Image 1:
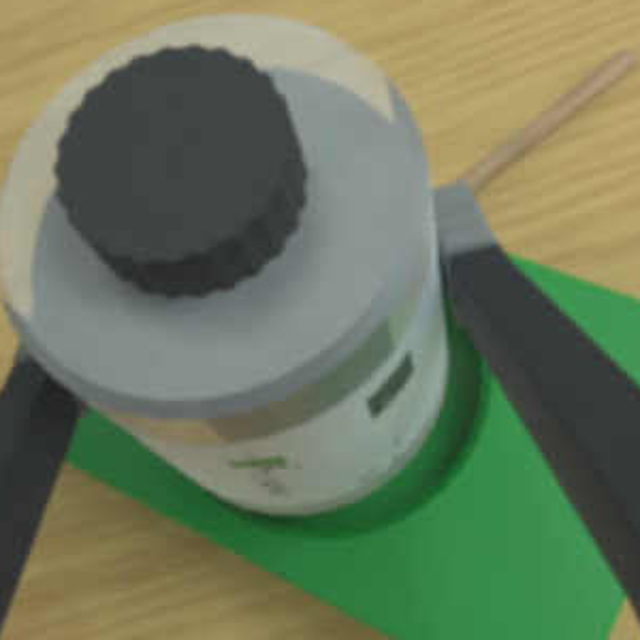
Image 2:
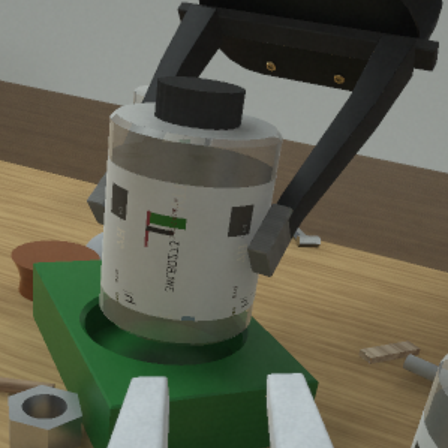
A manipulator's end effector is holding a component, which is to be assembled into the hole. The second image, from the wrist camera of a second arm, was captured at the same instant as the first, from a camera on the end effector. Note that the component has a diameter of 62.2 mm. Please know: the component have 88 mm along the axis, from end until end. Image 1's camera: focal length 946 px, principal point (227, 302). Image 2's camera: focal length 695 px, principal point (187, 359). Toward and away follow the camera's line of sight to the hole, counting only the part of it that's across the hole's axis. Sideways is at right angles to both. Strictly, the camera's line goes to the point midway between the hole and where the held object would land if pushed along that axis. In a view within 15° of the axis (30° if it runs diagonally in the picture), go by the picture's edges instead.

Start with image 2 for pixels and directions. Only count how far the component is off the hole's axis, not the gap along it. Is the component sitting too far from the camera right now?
No

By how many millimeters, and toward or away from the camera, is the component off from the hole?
2.4 mm toward the camera.

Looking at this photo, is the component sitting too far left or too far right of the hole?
It's sitting too far right.
